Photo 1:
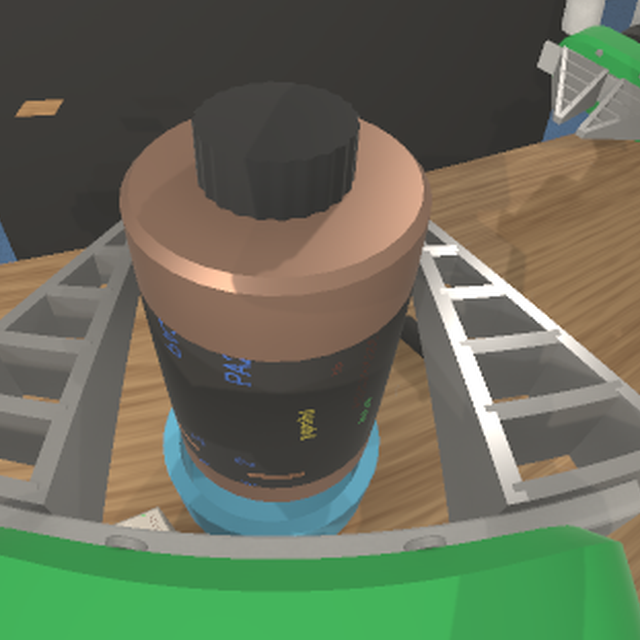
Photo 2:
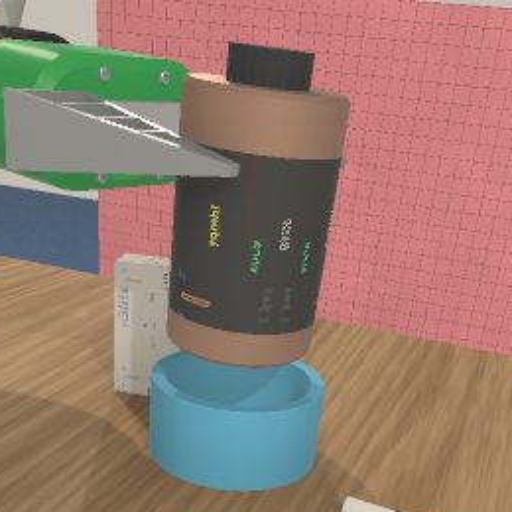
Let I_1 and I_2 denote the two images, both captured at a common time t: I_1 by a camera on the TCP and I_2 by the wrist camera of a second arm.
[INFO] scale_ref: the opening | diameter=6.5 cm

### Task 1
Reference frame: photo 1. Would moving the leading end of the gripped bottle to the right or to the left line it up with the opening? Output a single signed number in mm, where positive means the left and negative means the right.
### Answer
1.7

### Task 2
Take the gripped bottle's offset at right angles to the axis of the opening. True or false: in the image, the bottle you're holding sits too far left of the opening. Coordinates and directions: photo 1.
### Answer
False

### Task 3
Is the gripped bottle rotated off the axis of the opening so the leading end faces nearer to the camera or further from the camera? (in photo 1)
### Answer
Nearer
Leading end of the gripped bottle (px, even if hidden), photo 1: [275, 418]
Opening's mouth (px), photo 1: [271, 436]
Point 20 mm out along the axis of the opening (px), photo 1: [270, 412]
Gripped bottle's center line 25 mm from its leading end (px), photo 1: [275, 378]
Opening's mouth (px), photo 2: [238, 376]
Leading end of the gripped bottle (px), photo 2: [238, 340]
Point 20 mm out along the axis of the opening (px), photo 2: [242, 332]
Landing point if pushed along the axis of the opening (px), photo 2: [235, 376]
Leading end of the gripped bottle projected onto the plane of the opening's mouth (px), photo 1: [275, 437]
